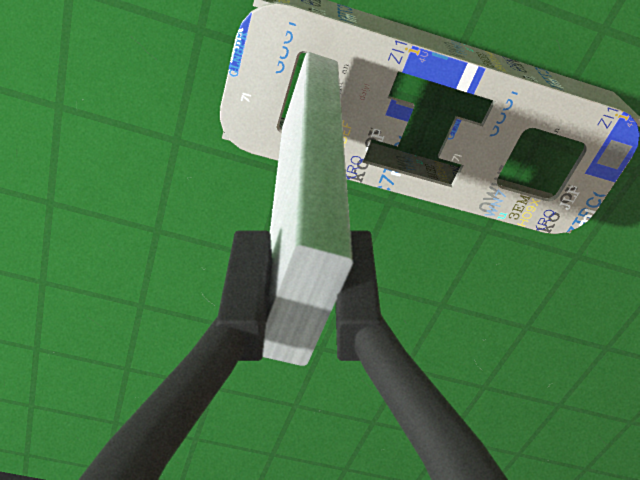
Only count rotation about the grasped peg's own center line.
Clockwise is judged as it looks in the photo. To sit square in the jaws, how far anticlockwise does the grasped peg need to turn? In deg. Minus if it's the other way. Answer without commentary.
18.2
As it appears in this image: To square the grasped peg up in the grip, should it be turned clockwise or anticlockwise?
Anticlockwise
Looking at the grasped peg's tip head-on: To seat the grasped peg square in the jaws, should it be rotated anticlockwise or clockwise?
Clockwise
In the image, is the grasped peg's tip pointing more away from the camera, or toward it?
Away
